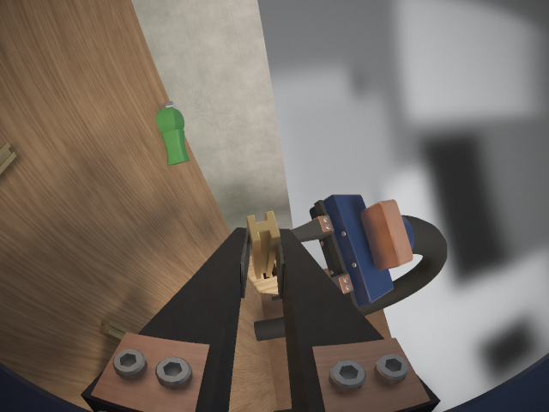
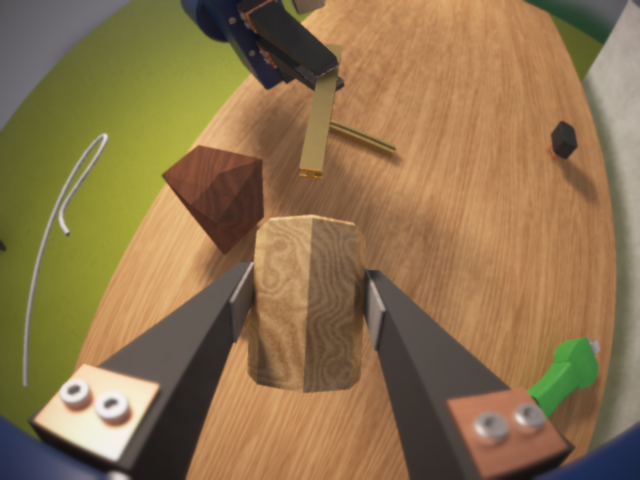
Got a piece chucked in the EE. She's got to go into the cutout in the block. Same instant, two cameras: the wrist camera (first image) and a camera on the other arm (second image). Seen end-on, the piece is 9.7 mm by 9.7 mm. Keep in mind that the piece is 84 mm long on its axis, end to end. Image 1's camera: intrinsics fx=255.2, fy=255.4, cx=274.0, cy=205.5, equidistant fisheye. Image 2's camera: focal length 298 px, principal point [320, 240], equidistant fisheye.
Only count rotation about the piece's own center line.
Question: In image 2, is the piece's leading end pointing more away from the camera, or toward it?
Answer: toward
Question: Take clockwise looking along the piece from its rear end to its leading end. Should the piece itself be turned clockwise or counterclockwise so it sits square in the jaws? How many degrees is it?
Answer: clockwise, 15.2°
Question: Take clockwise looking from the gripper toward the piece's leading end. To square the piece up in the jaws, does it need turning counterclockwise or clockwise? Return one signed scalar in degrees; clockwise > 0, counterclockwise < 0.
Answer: +15.2
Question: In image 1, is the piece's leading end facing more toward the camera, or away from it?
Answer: away
